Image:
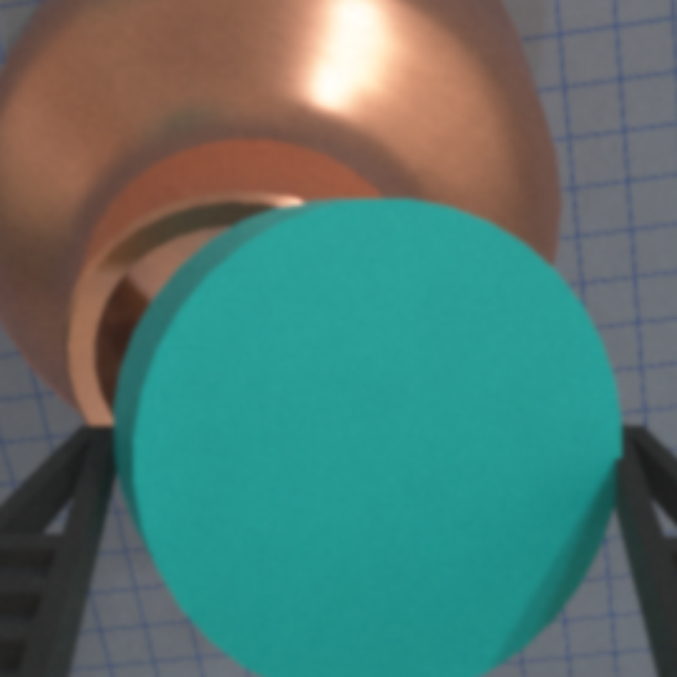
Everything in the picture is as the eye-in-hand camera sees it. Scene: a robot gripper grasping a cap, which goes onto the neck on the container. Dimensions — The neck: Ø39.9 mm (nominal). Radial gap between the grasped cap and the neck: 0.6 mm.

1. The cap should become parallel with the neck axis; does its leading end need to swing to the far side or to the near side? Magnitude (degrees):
Near side, 24.6 deg
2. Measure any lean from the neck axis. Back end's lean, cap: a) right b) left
a
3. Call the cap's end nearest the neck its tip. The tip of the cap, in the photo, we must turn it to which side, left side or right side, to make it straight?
right
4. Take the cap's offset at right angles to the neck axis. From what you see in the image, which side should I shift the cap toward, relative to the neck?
The left
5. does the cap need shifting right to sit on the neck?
no
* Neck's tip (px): [243, 363]
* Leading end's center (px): [336, 423]
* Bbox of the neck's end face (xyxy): [68, 202, 419, 509]
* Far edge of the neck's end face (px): [234, 508]
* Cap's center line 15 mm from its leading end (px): [376, 446]
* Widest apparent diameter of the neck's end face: 351 px
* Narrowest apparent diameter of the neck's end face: 305 px
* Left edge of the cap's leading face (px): [113, 412]
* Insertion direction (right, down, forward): [0.05, -0.42, 0.90]
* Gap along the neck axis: 11.4 mm
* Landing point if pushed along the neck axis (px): [337, 367]
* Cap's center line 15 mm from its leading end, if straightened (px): [335, 509]
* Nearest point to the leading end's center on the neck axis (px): [236, 418]
